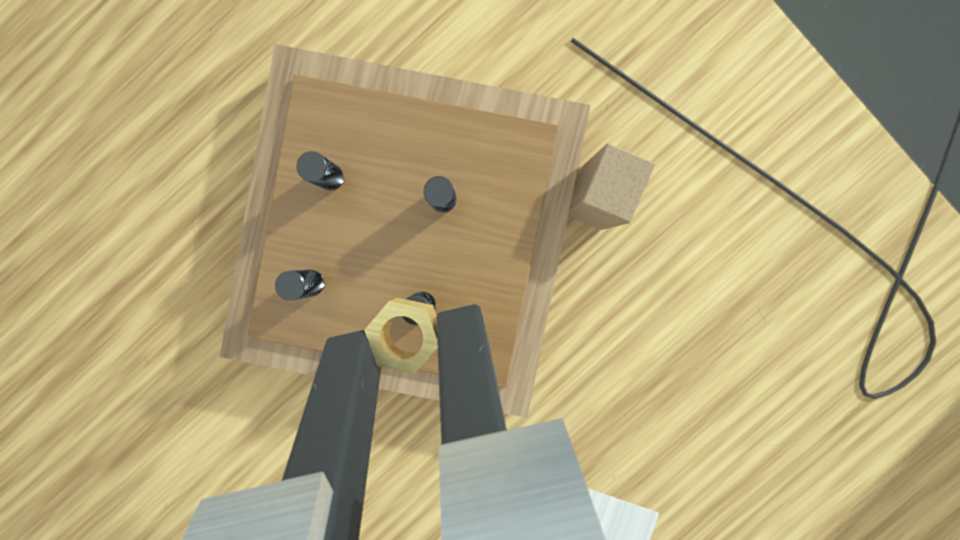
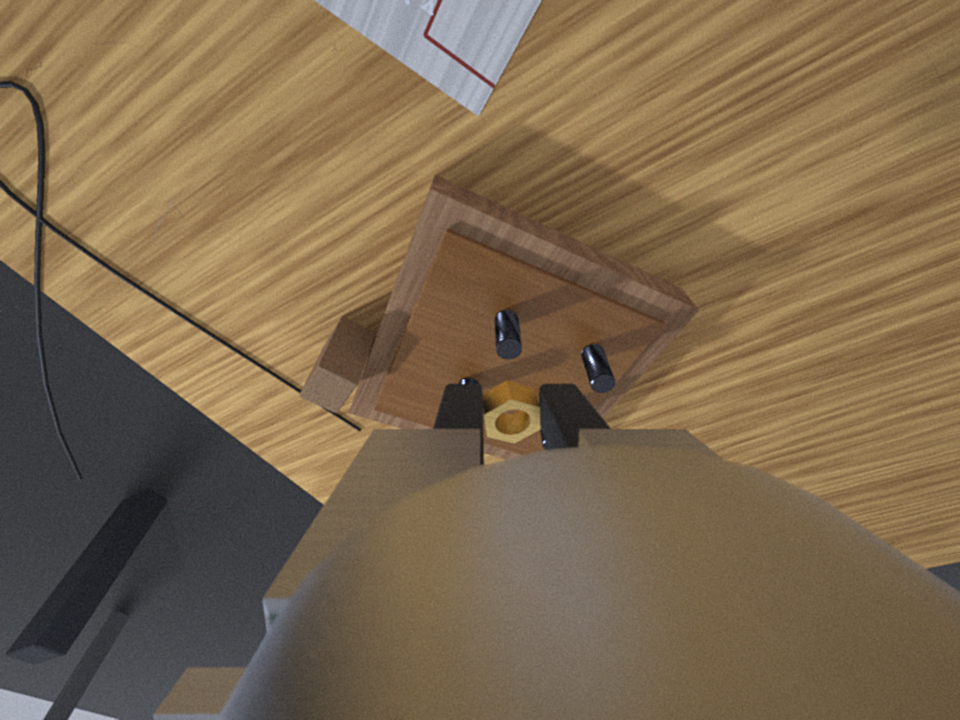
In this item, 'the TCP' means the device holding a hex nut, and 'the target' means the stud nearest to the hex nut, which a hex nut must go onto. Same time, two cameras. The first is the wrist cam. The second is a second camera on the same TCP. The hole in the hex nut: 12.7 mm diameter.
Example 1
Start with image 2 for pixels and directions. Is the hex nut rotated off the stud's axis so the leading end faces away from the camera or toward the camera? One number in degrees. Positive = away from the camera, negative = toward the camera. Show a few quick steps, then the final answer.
If it were straight, the hex nut would be seen about 43° from end-on
It's seen about 44° from end-on
Its back end leans 44 - 43 = 1° away from the camera, so its leading end points toward the camera
So: -1
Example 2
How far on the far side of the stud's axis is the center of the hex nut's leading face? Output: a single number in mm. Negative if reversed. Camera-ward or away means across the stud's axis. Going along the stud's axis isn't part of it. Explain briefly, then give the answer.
Leading end at (508, 402), stud at (509, 349)
Gap along the axis ≈ 37.1 mm
Pushed straight on, it lands at (504, 343)
Its miss has a component of 6.6 px toward the camera
Scale that way ≈ 1.84 px/mm
Offset = 6.6 / 1.84 = 3.6 mm
So: -3.6
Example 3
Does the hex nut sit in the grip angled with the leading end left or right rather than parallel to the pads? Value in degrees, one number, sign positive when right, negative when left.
-5
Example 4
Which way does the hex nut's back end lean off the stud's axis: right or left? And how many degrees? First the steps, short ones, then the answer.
Leading end at (508, 402)
10 mm back along its center line: (512, 422)
If it were straight, that would be at (510, 422)
The difference has a component of 2.7 px right
At about 2.87 px/mm, that's 2.7 / 2.87 = 0.9 mm
Its back end leans asin(0.9 / 10) = 5° that way, so its leading end points left
So: right, 5°
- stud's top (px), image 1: (415, 310)
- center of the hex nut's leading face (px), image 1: (409, 331)
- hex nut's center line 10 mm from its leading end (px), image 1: (401, 337)
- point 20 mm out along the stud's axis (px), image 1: (407, 316)
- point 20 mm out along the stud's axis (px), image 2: (511, 379)
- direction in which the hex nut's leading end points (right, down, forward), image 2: [-0.10, -0.61, 0.79]
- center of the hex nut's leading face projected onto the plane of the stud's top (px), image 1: (423, 317)
